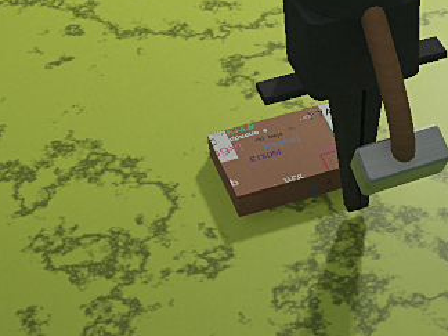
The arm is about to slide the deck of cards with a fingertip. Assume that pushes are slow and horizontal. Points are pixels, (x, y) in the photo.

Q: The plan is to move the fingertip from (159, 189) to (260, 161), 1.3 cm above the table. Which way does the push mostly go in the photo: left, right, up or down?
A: right

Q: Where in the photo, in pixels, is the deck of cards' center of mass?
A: (289, 157)

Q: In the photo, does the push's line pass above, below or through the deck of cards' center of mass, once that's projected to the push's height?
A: Through it

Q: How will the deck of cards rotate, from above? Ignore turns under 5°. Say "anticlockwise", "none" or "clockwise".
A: none
